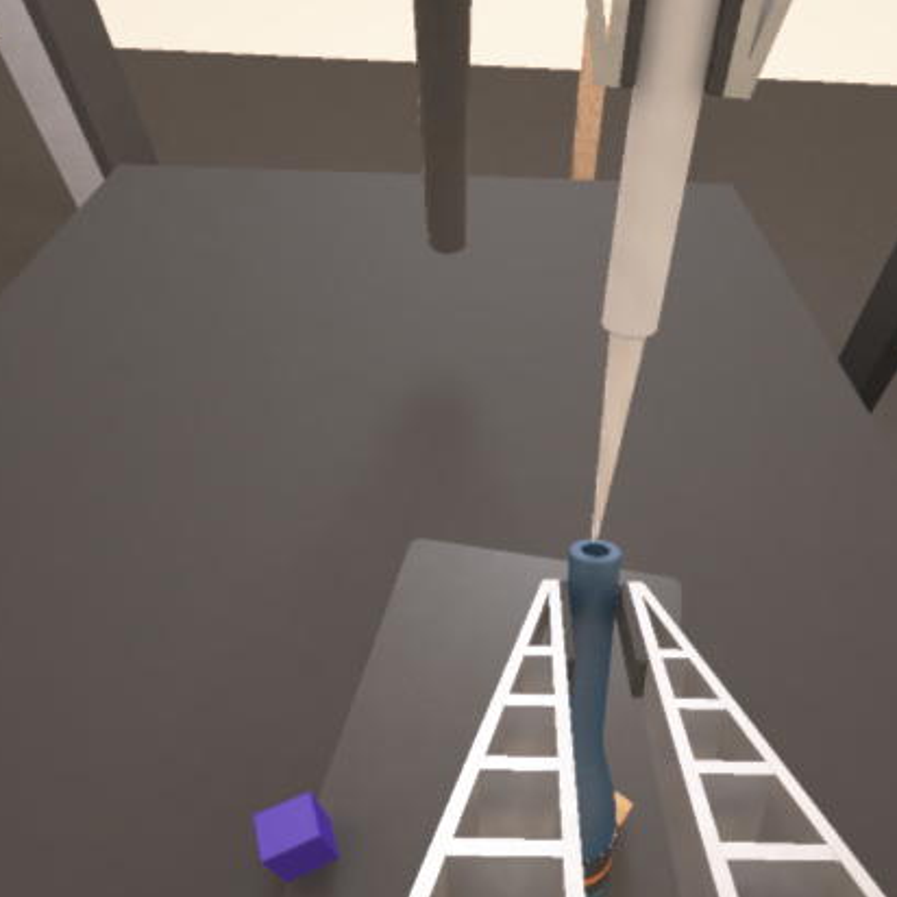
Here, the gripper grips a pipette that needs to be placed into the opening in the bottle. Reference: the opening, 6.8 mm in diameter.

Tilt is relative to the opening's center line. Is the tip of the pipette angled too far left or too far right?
Too far left
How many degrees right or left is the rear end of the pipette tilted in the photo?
3° right.
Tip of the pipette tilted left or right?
Left
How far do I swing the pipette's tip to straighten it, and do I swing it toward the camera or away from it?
16°, toward the camera
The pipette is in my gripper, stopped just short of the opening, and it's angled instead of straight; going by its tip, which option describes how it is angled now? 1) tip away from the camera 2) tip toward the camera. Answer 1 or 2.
1
